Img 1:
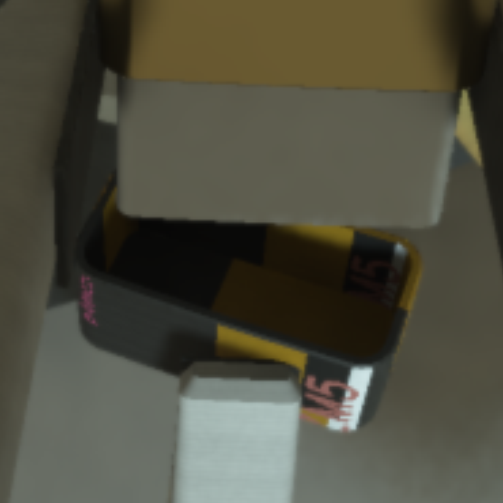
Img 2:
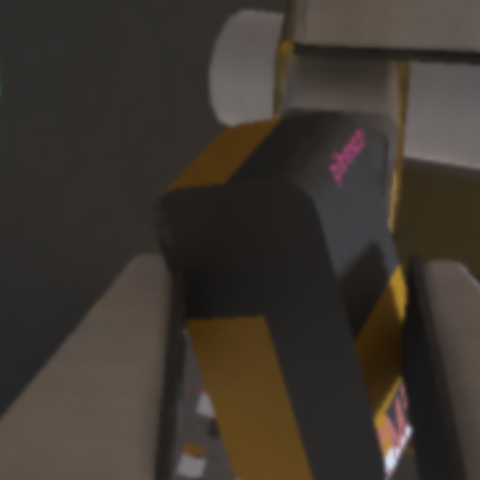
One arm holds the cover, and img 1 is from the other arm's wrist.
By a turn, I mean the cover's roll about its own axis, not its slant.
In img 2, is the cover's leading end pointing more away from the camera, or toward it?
away
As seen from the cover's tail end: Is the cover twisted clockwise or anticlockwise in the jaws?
anticlockwise
